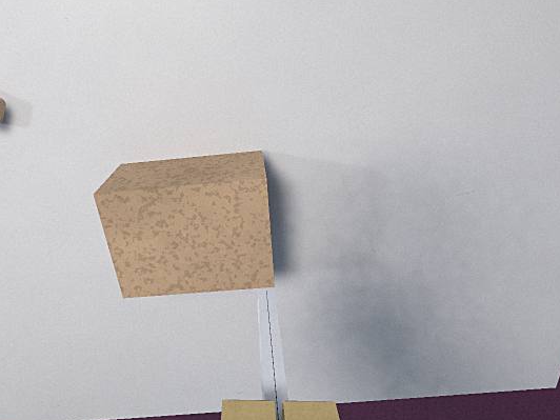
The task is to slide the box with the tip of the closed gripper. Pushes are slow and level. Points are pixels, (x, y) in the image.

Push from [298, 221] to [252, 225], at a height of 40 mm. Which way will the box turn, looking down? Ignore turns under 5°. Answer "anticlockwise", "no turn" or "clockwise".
no turn
